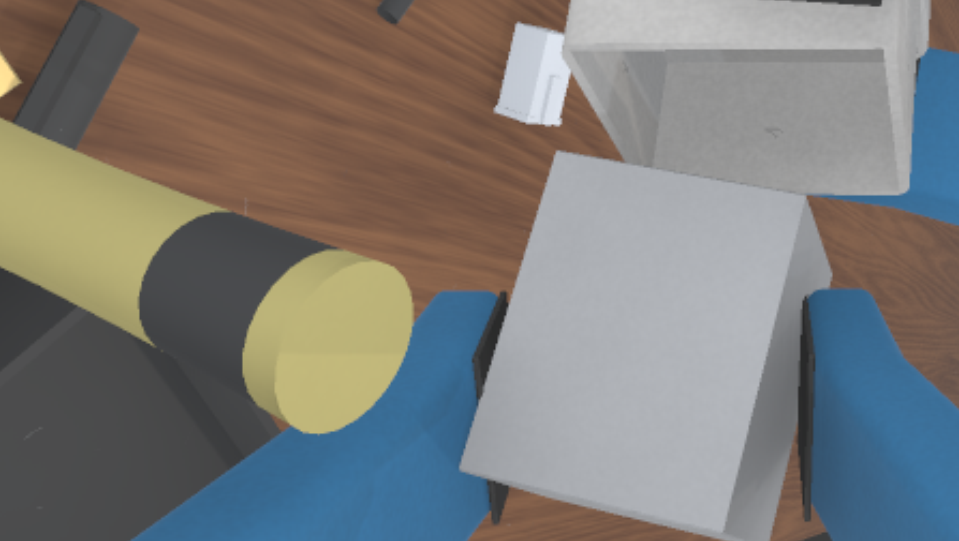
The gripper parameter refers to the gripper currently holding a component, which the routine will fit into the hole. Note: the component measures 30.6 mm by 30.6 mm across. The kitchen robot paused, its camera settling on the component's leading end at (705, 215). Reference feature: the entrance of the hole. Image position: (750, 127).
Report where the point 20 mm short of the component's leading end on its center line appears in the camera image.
(665, 364)

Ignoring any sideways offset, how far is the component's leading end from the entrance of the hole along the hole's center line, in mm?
6 mm

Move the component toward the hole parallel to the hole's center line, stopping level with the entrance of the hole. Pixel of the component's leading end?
(711, 171)

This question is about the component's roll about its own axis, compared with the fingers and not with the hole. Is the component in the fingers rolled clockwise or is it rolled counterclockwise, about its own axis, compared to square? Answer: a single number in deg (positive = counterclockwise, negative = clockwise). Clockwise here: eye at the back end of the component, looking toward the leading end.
10.4

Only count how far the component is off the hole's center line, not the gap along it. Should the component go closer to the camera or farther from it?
Closer

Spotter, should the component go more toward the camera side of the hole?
Yes

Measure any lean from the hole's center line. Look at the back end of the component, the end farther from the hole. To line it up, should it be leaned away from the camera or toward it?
Toward it

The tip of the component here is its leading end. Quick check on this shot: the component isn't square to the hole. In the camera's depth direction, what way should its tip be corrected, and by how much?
Away from the camera, 6.7°

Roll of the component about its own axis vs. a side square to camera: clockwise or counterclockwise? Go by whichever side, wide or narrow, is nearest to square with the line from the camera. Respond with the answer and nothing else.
Counterclockwise

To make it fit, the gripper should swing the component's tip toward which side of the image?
Left

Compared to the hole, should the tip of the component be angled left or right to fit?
Left.
